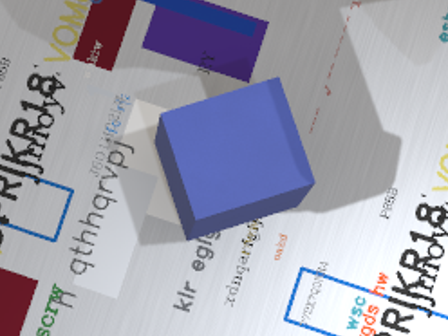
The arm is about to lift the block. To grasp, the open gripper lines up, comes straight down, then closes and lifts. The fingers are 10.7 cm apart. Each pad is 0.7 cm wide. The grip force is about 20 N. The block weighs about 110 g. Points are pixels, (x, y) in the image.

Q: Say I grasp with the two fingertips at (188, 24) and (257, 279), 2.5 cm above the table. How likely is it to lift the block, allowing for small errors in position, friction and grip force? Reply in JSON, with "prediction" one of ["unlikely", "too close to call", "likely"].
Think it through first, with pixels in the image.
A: Way in: clear.
The fingers overlap it by 3.1 cm from their tips.
Width at the pads: 4.3 cm
Once gripped, the pads press on it head-on.
Weight: about 110 g
Center of mass: (231, 161), 0.3 cm horizontally from the middle of where it's gripped
The pads can hold that.
Answer: {"prediction": "likely"}
